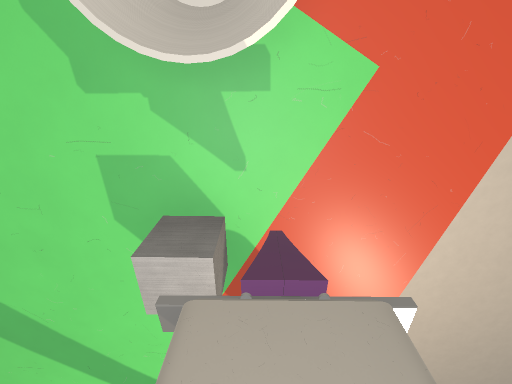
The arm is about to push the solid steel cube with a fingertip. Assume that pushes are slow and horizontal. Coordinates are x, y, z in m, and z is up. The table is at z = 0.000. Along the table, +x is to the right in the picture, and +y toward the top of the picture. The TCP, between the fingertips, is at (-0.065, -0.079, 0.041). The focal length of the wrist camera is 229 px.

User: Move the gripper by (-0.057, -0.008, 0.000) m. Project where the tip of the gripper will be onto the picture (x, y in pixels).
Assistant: (197, 244)

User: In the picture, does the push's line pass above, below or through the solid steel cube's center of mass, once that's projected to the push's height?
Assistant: Above it

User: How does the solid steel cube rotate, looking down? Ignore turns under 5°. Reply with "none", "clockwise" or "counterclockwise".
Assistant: counterclockwise
